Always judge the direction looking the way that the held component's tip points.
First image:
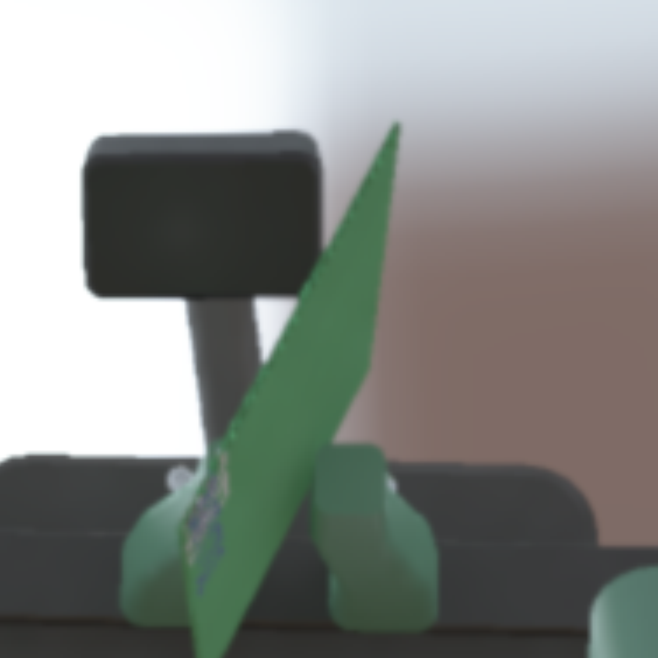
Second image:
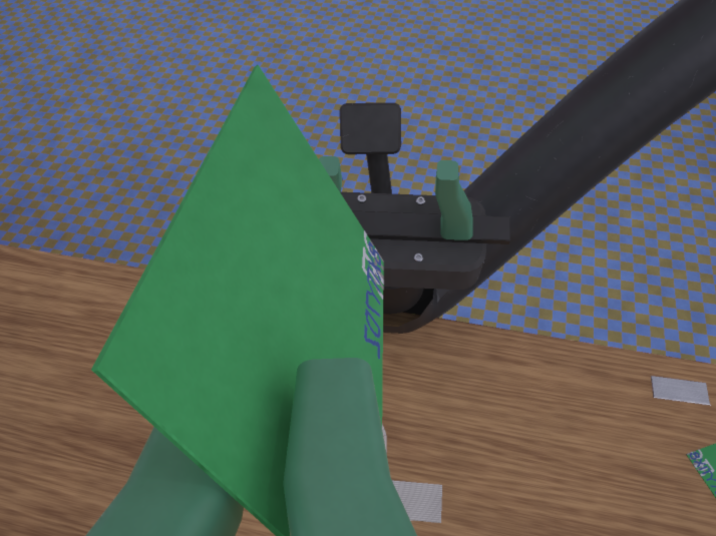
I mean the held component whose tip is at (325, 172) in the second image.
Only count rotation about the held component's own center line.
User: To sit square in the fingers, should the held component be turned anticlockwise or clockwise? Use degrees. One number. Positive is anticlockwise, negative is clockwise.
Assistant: -26

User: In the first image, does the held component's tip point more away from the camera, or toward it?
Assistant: toward

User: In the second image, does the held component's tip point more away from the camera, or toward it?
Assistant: away
